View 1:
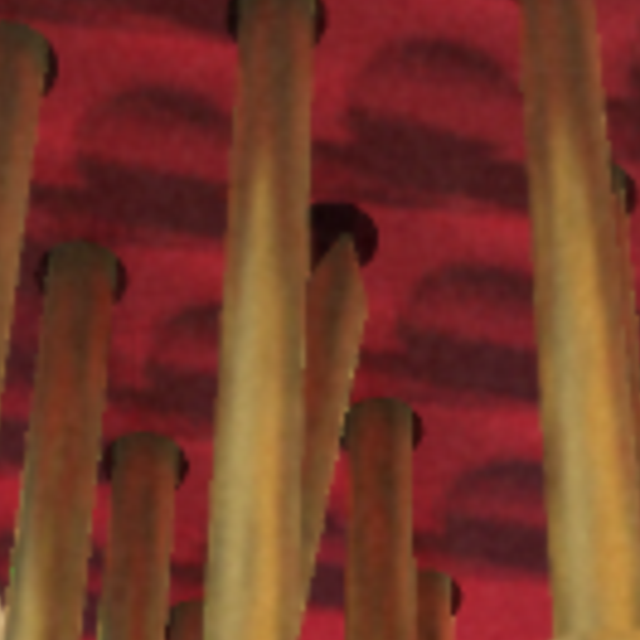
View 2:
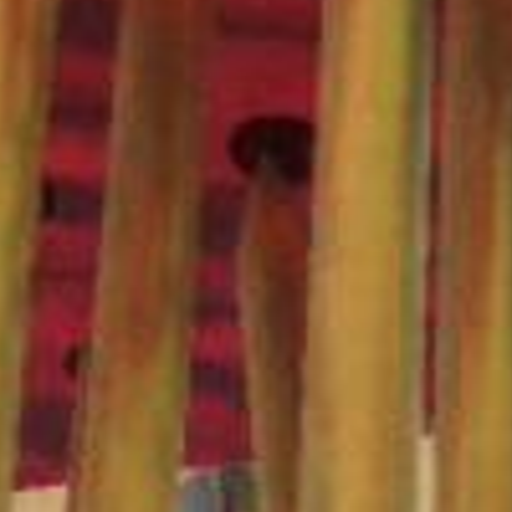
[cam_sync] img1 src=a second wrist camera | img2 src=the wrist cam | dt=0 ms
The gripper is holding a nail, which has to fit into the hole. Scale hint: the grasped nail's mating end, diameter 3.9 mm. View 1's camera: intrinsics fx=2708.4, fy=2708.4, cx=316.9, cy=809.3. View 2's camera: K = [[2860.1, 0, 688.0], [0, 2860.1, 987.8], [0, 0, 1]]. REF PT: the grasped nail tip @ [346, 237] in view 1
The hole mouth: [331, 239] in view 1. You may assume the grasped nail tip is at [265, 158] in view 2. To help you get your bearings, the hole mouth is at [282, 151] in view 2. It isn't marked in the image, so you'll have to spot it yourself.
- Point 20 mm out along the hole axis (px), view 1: [327, 480]
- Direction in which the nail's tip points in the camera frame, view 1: [0.14, -0.76, 0.64]
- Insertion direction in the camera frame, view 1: [0.01, -0.76, 0.65]
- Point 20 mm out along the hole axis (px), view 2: [263, 497]
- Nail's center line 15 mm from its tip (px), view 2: [292, 411]
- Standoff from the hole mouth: 0.2 mm
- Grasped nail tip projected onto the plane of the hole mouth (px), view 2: [266, 155]
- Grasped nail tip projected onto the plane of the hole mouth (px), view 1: [346, 235]

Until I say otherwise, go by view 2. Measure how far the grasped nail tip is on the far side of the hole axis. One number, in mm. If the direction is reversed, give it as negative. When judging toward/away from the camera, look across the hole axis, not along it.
0.4

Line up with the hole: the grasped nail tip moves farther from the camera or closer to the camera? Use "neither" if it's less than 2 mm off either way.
neither

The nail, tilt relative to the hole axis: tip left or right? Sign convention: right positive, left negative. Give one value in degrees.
-7

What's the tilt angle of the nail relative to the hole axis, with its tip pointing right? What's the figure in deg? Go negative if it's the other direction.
-7

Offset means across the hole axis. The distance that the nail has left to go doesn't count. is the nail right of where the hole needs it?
no

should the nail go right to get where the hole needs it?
yes

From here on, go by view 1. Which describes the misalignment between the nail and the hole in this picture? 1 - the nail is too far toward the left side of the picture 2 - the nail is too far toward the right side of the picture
2

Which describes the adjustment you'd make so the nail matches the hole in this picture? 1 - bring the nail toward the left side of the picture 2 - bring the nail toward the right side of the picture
1
